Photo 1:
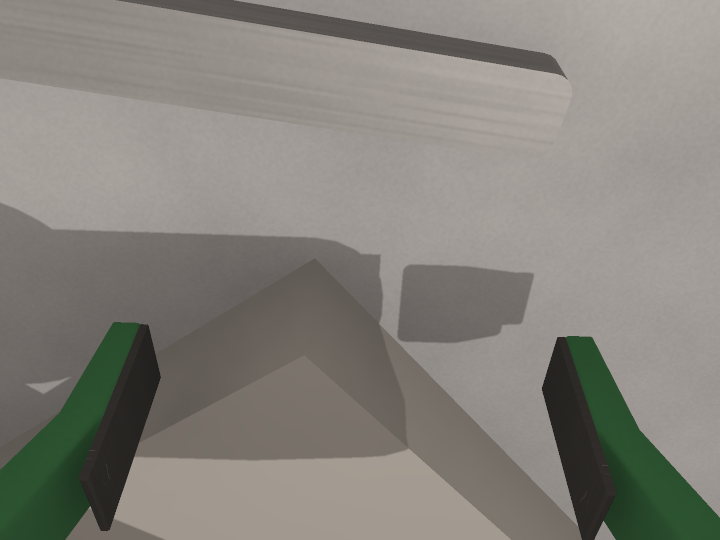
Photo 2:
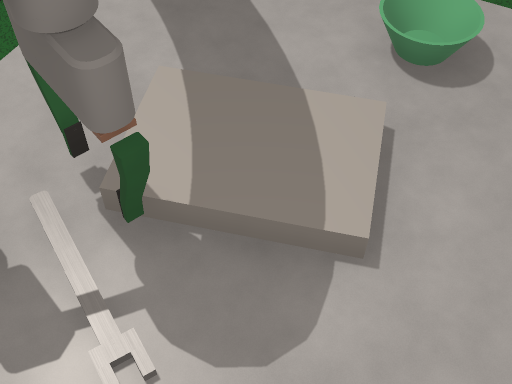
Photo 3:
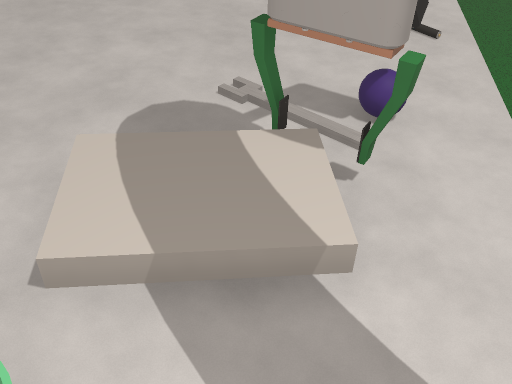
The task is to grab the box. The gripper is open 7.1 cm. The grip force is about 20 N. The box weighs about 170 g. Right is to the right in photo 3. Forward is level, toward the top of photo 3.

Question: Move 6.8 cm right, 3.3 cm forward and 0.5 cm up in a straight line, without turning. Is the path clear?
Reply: Yes.
